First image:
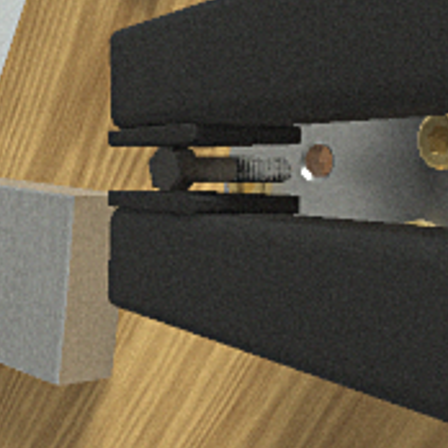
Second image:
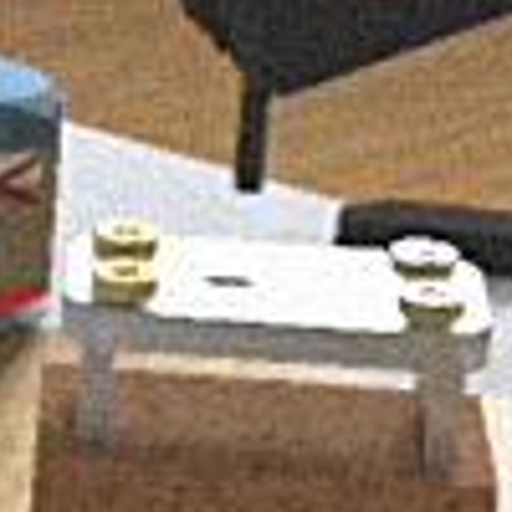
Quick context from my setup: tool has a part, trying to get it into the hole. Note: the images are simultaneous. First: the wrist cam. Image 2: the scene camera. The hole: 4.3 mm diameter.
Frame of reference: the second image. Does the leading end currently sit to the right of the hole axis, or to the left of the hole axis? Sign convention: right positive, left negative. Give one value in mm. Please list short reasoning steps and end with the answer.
Leading end at (247, 190), hole at (228, 281)
Gap along the axis ≈ 8.9 mm
Pushed straight in, it lands at (239, 285)
Its miss has a component of 11.4 px right
Scale that way ≈ 11.11 px/mm
Offset = 11.4 / 11.11 = 1.0 mm
Answer: 1.0
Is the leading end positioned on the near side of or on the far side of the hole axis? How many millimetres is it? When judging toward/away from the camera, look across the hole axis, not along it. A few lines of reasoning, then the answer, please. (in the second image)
The second image: leading end at (247, 190), hole at (228, 281)
The first image: leading end at (282, 169), hole at (316, 161)
Let g be the gap along the axis, d the offset away from the second image's camera, and s the offset to the right in the second image
s ≈ 1.0 mm
In the second image it looks 8.3 mm out along the axis: 0.96 g + 0.29 d = 8.3
In the first image it looks 1.1 mm across the axis (down is positive): -0.96 d + 0.28 s = 1.1
Solving: g = 8.9 mm, d = -0.9 mm
Answer: Near side, 0.9 mm
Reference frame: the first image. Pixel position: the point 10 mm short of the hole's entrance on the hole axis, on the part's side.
(272, 160)
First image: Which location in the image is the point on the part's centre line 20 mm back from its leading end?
(176, 168)
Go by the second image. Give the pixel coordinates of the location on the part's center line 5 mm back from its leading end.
(252, 136)
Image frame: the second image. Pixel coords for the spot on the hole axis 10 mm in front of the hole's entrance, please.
(237, 175)
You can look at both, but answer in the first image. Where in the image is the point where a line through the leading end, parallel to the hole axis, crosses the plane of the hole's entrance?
(321, 170)
